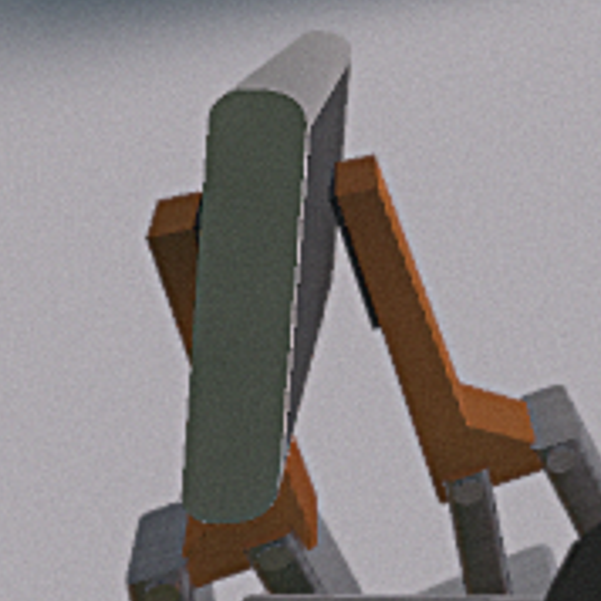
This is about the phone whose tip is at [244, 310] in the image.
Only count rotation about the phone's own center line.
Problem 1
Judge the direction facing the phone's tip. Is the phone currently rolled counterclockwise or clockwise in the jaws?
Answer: Clockwise
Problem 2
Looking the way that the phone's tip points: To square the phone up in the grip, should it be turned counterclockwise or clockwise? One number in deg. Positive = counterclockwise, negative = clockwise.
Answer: -18
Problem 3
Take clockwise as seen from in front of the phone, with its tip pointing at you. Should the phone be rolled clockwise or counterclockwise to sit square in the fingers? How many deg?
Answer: Counterclockwise, 18 degrees
